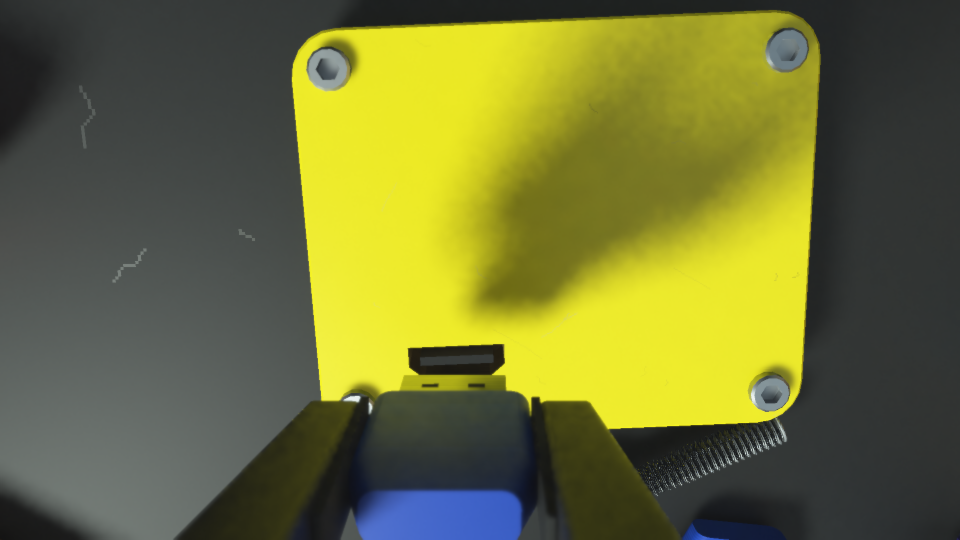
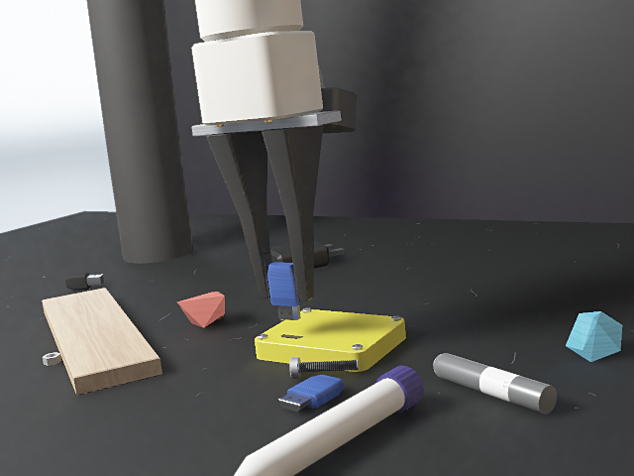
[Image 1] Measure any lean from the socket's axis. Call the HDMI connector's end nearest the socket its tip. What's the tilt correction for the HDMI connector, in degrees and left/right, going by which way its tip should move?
2° left

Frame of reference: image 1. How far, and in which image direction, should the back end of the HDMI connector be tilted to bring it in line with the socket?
2° to the right

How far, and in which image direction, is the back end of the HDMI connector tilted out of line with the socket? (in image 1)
2° to the left

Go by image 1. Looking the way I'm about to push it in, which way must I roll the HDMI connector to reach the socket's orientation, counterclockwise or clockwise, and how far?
Counterclockwise, 2°.

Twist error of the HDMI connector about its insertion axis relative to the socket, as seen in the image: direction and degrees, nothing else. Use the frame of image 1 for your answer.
clockwise 2°

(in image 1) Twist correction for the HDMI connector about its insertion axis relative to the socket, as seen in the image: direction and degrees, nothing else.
counterclockwise 2°
